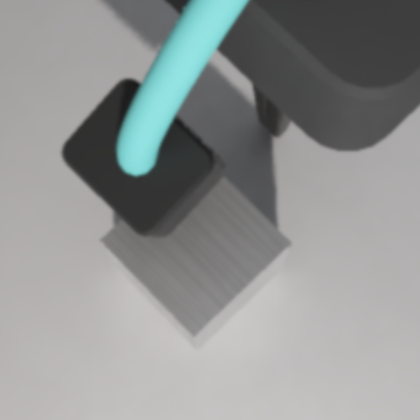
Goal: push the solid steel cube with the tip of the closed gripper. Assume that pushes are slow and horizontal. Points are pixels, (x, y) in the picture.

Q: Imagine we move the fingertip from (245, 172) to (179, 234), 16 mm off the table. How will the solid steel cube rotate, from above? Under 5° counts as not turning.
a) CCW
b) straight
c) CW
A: a
